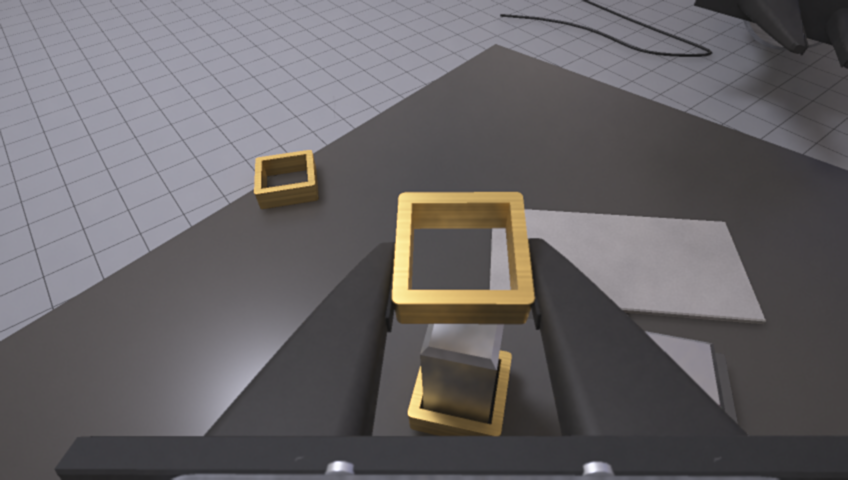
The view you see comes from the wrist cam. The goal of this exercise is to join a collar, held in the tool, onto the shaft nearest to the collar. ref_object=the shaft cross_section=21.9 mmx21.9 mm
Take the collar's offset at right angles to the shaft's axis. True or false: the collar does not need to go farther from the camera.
True
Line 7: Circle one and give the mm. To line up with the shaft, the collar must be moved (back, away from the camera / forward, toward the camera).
Forward, toward the camera, 0.9 mm
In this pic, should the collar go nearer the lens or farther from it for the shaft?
Nearer
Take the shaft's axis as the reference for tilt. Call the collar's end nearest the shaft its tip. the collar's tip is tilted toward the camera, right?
no
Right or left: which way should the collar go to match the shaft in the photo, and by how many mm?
Right, 2.1 mm
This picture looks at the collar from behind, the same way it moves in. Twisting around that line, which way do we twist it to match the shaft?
Clockwise.
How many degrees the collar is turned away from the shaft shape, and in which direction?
12.2° counterclockwise
